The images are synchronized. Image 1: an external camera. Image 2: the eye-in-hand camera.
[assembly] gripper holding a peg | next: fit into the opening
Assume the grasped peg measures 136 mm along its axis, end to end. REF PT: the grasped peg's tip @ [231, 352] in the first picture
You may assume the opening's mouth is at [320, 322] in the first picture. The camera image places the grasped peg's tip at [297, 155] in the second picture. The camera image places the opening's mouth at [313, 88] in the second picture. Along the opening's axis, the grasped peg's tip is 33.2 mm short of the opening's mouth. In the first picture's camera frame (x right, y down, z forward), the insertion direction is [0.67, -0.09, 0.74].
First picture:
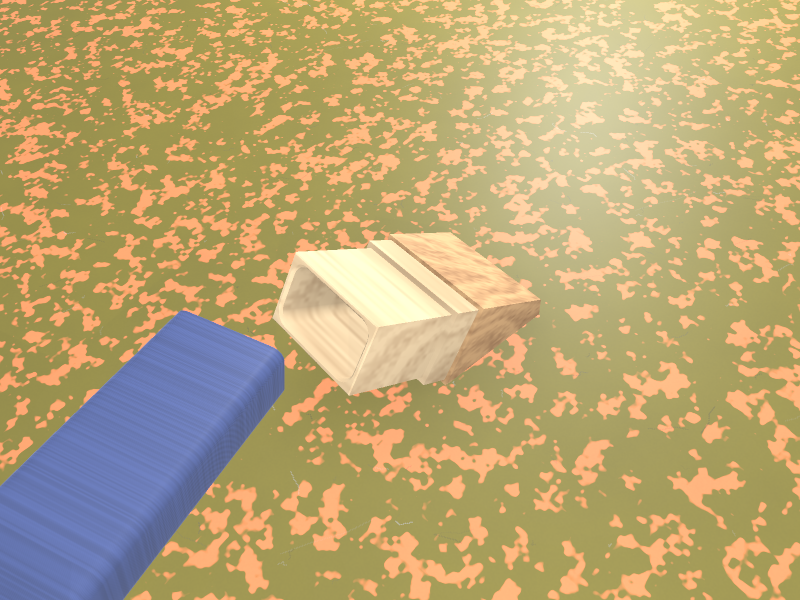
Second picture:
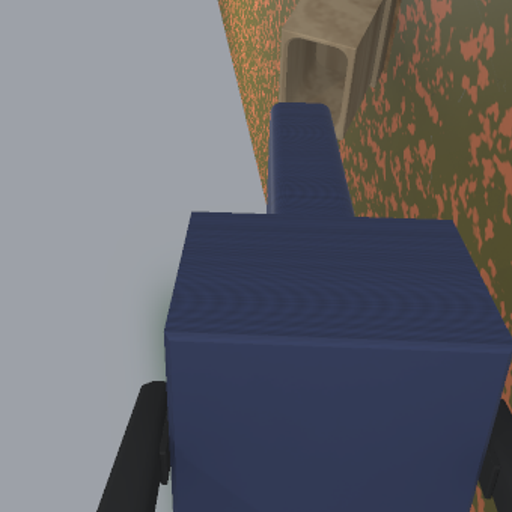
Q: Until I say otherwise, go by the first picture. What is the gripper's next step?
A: Tilt the peg's rear end 32° toward the top of the picture and 6° to the far side, pivoting on its tip. Turn it 4° clockwise, as seen from its rear end. Move the peg 5 mm toward the top of the picture and 5 mm to the near side. Then slide it straight in.
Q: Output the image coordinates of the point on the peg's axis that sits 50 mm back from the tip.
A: [119, 477]
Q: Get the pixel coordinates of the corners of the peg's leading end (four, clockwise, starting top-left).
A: [176, 306], [284, 351], [284, 396], [183, 352]
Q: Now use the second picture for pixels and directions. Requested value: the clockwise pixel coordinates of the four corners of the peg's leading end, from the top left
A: [270, 101], [331, 103], [322, 204], [266, 202]
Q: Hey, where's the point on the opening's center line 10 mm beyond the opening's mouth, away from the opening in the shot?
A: [303, 105]
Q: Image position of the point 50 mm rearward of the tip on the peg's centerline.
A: [303, 223]
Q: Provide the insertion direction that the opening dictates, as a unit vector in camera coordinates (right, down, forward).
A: [0.41, -0.75, 0.52]
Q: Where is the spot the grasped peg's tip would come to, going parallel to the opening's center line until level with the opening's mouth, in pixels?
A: [330, 93]
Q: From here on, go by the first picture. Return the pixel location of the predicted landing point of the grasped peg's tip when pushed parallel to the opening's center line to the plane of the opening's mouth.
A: [314, 338]
